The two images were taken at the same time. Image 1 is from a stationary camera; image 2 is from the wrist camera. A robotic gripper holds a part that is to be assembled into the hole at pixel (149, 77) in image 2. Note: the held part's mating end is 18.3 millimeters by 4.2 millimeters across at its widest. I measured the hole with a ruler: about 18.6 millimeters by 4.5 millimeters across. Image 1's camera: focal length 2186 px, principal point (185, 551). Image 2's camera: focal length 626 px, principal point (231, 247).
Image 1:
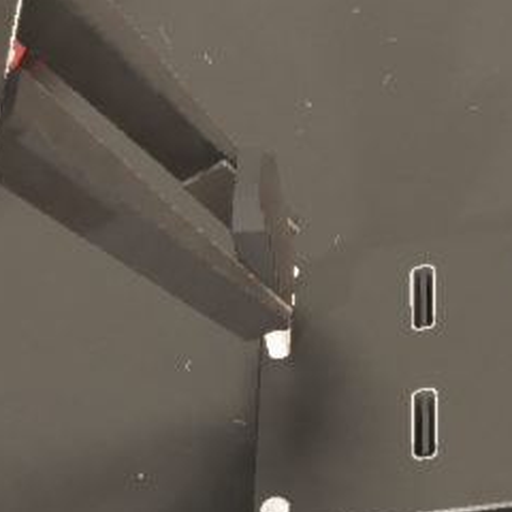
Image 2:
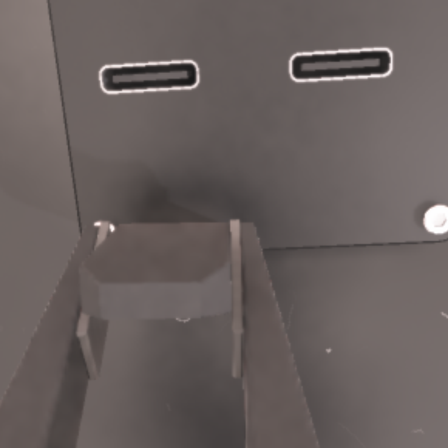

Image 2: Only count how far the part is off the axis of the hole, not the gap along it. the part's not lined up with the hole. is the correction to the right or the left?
to the left
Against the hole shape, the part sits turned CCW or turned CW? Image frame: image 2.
CW
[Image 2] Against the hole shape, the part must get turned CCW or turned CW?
CCW
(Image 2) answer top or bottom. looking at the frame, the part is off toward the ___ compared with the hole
bottom
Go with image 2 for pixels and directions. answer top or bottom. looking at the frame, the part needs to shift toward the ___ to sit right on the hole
top
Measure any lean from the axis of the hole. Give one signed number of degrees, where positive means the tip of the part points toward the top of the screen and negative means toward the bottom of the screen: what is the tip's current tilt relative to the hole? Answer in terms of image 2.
-5.5
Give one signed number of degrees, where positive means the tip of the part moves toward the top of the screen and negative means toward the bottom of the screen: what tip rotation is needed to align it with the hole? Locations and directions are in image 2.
5.5
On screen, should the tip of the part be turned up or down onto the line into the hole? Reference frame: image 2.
up
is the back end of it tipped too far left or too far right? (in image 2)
right
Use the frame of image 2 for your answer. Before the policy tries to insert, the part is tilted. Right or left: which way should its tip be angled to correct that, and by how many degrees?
Right, 2.9 degrees
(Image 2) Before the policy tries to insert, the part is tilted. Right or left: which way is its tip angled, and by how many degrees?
Left, 2.9 degrees
